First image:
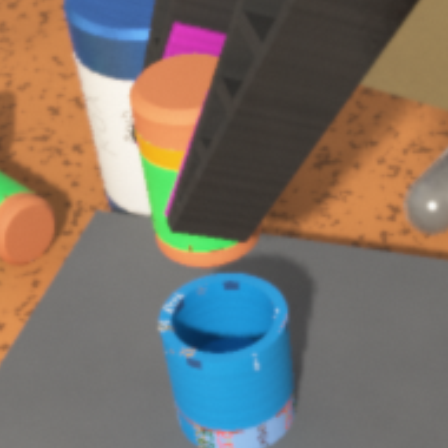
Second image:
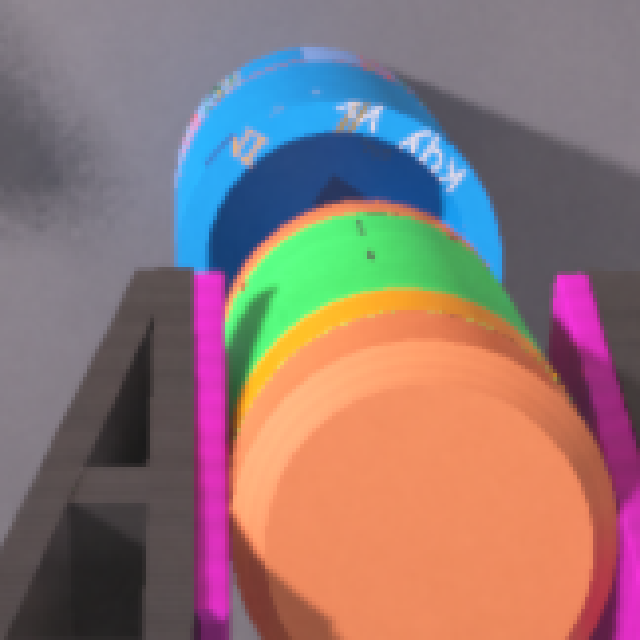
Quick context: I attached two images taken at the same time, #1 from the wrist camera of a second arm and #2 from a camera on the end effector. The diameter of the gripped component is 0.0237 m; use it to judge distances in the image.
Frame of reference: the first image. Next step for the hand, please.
It's lined up and straight, so push it straight in.
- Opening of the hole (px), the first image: x=223, y=316
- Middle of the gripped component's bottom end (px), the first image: x=209, y=238
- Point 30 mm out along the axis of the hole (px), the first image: x=208, y=216
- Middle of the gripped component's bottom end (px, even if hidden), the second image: x=363, y=338
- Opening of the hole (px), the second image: x=338, y=263
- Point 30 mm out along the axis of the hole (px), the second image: x=372, y=368
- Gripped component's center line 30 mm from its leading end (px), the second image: x=409, y=485
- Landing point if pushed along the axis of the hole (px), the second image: x=338, y=259
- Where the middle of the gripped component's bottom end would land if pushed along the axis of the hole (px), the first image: x=221, y=316
